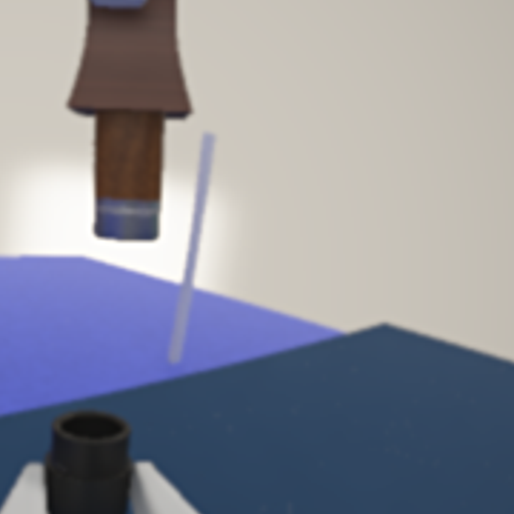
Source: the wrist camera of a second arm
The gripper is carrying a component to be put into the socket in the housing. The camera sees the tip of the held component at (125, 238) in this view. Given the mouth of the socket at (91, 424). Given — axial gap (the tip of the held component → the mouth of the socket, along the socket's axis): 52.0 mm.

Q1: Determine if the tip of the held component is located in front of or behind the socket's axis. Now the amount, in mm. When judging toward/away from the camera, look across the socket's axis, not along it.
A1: in front, 9.4 mm
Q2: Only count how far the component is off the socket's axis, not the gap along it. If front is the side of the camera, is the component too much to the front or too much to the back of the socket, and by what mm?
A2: Too much to the front, 9.4 mm.
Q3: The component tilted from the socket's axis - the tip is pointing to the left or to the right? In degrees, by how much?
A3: 0°
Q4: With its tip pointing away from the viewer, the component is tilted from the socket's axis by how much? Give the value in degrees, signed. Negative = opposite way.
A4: 0
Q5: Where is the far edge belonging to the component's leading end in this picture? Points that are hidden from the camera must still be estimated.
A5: (125, 234)
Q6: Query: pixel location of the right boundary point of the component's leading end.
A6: (158, 240)
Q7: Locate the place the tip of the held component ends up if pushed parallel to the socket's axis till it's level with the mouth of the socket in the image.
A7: (112, 440)
